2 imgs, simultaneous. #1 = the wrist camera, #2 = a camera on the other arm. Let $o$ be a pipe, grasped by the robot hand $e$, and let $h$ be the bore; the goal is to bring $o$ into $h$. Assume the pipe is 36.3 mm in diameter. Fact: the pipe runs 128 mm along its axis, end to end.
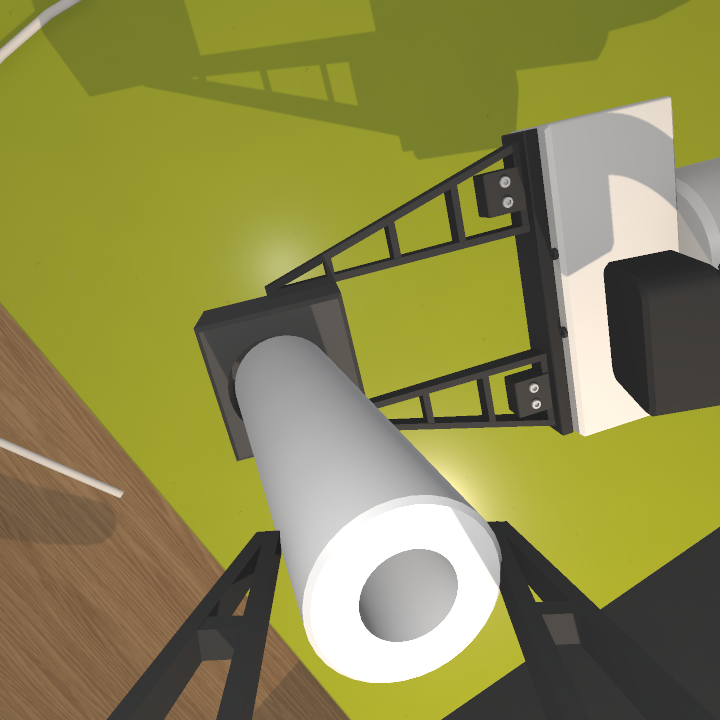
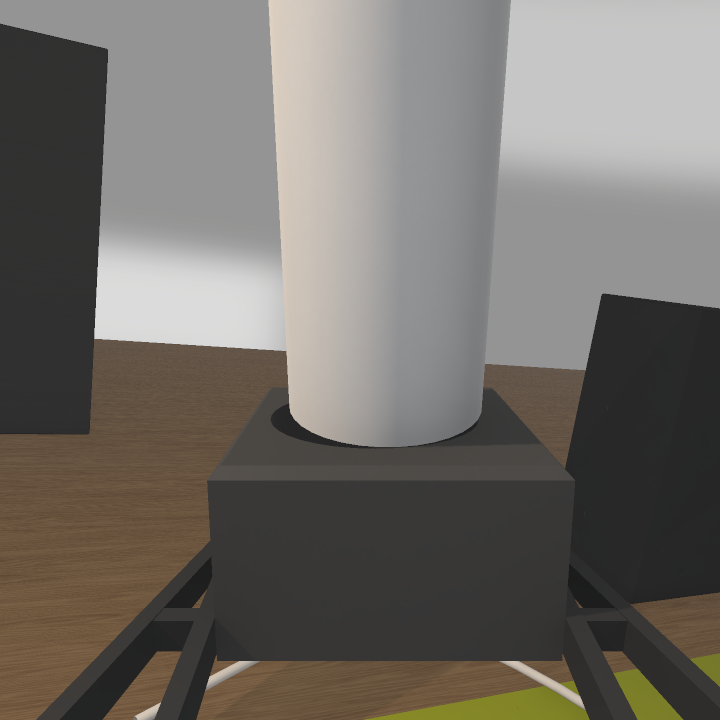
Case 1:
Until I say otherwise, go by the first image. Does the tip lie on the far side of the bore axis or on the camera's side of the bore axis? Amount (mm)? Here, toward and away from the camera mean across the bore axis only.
2.4 mm to the camera's side
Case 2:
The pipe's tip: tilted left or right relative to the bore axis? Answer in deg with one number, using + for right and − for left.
-9.1
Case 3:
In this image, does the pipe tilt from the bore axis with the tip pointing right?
No
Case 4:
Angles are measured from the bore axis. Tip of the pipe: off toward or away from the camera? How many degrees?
Away, 2.2°
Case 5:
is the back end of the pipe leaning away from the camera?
no
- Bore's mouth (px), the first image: (282, 387)
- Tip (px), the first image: (285, 384)
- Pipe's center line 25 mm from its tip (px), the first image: (298, 405)
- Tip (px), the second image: (385, 401)
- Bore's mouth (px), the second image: (374, 415)
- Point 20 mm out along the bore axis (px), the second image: (374, 312)
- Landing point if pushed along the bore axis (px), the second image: (385, 417)
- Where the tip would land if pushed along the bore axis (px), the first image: (285, 381)
